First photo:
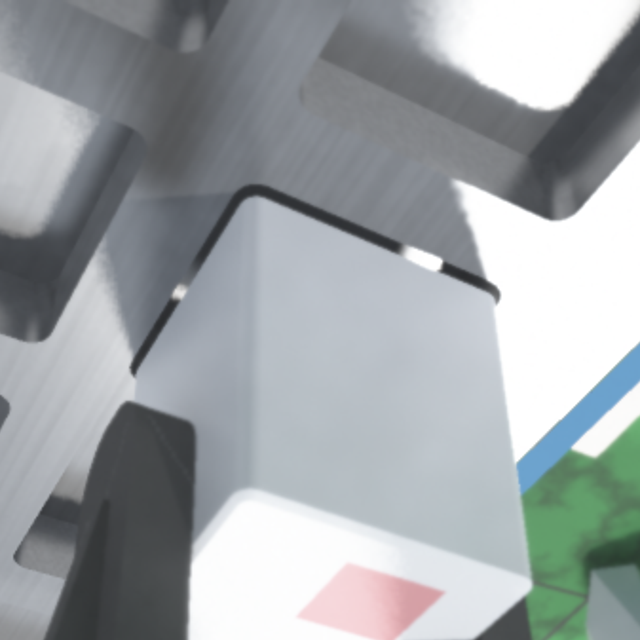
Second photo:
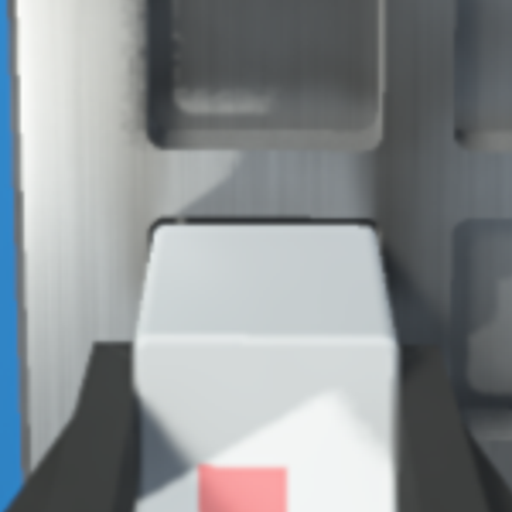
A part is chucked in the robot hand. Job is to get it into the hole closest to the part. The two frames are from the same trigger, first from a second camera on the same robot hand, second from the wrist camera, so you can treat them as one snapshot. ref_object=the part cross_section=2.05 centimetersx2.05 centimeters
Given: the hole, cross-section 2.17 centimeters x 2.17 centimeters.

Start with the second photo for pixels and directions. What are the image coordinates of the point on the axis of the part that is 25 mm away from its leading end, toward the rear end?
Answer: [265, 454]
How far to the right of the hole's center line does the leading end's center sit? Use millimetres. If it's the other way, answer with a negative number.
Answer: 0.0
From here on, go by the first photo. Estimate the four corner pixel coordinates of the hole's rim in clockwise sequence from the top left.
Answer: [244, 176], [511, 290], [363, 459], [122, 376]
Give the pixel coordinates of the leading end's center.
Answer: [310, 335]
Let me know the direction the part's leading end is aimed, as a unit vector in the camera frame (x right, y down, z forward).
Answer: [-0.02, -0.80, 0.60]
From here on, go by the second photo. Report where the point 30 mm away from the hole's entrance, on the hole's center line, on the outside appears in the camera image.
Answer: [265, 484]
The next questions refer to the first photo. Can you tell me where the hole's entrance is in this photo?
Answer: [310, 334]
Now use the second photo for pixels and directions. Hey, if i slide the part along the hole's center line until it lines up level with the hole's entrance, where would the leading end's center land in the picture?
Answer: [265, 328]
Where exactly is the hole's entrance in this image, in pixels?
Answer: [265, 328]
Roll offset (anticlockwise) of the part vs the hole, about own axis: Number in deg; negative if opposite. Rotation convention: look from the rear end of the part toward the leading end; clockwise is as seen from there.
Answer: 0
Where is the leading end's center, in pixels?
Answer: [265, 328]
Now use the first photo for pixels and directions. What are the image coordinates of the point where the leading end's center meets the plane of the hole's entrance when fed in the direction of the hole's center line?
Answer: [310, 334]
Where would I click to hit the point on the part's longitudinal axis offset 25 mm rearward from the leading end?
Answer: [314, 611]
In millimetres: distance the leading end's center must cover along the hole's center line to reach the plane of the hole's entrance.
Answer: 0.2 mm
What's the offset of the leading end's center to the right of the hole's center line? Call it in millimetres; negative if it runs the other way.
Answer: 0.0
